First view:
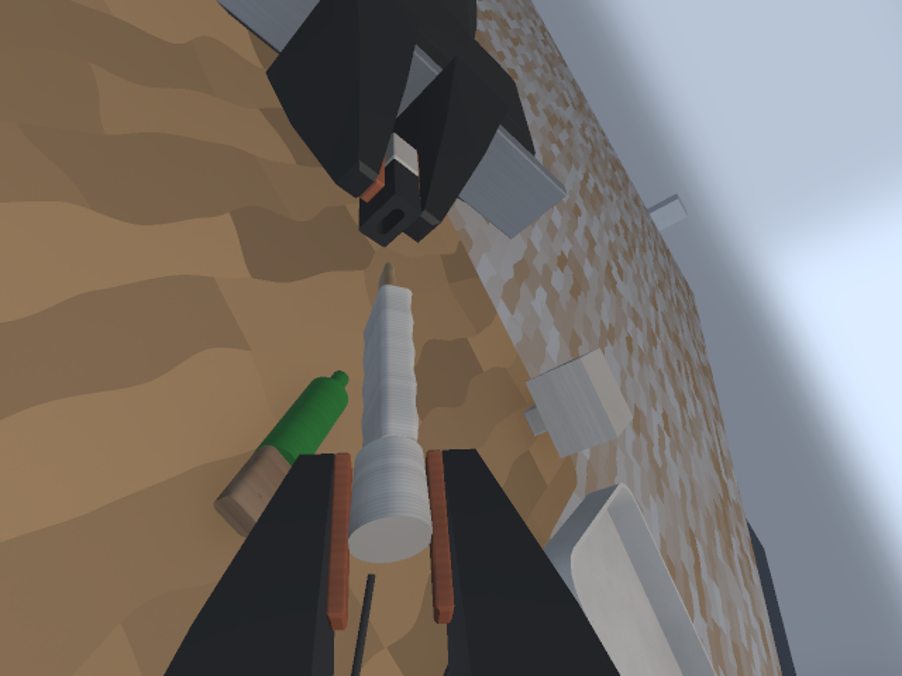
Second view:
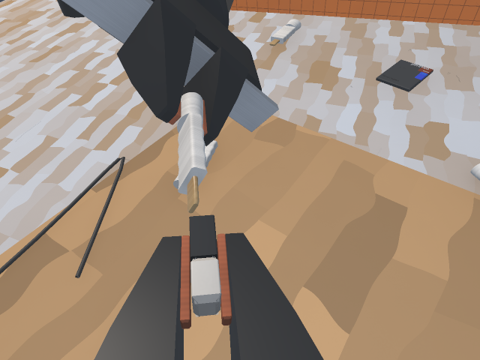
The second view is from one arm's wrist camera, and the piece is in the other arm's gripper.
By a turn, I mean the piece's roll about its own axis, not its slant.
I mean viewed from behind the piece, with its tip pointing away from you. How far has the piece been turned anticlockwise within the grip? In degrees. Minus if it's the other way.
-16
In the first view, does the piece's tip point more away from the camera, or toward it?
Away
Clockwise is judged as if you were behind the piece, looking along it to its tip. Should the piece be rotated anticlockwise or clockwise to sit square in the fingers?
Anticlockwise
